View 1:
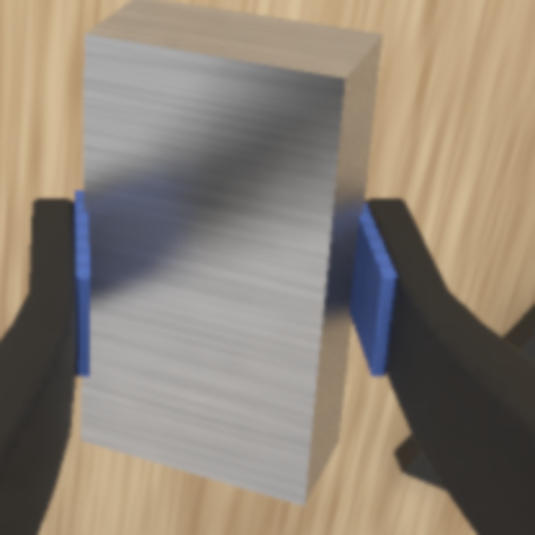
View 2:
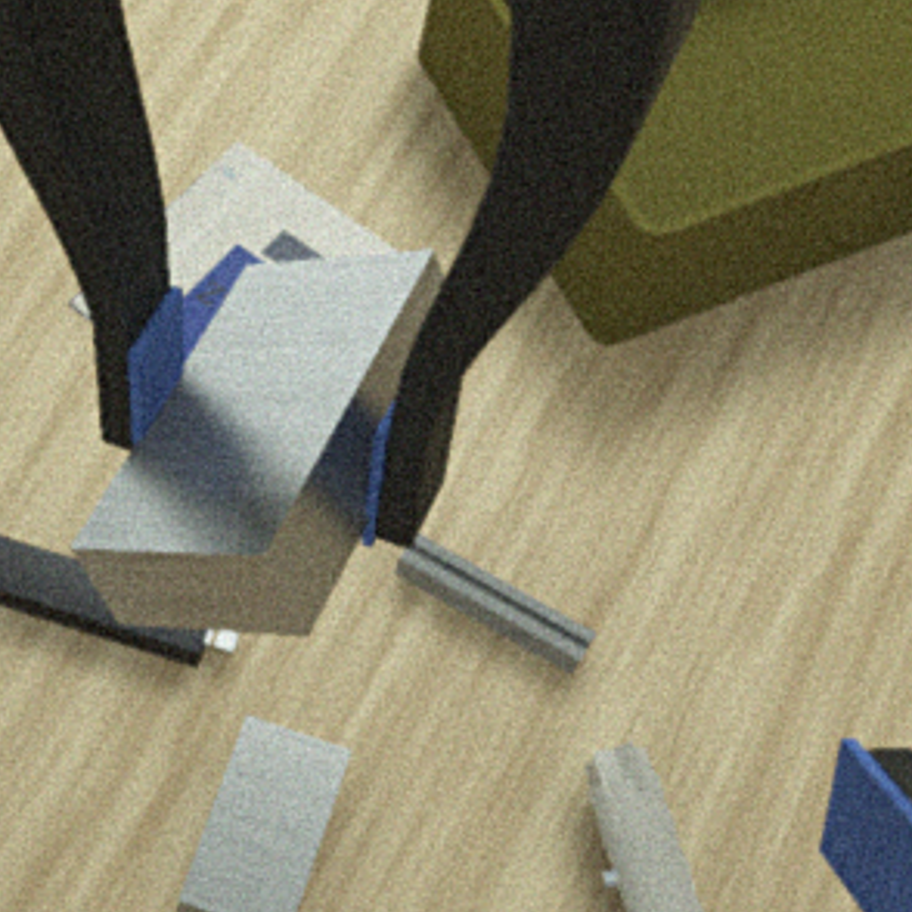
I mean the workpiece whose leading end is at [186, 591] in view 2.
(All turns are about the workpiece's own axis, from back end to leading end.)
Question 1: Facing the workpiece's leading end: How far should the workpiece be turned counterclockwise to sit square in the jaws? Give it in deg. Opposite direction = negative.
-26.1

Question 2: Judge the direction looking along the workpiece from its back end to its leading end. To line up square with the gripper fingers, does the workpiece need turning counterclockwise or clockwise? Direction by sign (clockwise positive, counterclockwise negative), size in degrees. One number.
-26.1

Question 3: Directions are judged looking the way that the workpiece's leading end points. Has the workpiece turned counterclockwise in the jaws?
no
